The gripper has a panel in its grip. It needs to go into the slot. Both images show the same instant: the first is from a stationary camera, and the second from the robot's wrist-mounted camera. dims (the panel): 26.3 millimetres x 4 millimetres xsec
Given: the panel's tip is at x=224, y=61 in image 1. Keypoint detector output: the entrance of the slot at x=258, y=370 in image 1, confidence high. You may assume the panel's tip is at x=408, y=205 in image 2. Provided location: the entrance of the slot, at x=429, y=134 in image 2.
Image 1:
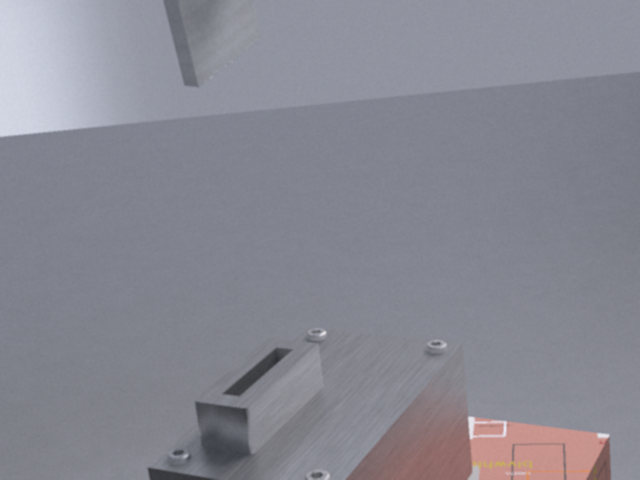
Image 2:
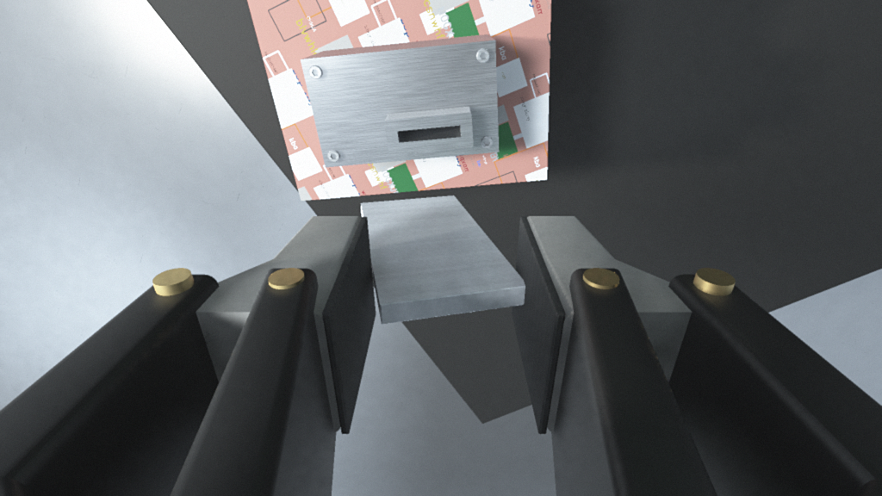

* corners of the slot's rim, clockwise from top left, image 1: x=221, y=394, x=276, y=347, x=293, y=349, x=239, y=396
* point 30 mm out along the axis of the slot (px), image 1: x=242, y=257
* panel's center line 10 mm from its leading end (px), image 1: x=215, y=21
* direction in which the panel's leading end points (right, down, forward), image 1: [0.17, 0.83, 0.53]
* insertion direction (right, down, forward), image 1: [0.11, 0.94, 0.32]
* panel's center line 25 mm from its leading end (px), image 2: x=425, y=240
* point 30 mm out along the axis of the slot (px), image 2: x=427, y=154
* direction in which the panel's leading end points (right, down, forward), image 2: [-0.23, -0.41, 0.88]
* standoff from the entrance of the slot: 76.7 mm
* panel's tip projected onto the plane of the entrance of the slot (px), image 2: x=420, y=135
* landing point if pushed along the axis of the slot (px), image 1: x=265, y=364
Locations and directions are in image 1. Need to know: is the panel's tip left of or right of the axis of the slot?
right
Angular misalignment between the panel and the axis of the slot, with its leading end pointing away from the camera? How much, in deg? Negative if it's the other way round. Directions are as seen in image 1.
13
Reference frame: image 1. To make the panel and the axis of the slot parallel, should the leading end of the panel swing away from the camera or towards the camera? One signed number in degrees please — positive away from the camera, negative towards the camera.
-13
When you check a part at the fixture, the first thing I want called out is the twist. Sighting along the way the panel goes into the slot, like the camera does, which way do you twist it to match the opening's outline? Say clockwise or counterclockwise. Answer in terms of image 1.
counterclockwise
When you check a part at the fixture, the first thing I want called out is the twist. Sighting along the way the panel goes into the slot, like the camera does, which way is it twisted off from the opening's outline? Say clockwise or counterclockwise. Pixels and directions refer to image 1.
clockwise
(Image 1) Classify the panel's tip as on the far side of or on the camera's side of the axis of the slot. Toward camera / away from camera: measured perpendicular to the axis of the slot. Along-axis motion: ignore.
far side
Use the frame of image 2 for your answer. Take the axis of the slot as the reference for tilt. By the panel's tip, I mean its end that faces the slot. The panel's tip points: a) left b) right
a
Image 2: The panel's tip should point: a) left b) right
b
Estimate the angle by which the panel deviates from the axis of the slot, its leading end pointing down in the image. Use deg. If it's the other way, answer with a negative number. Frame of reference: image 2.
4
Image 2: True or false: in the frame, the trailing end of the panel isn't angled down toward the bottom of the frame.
True
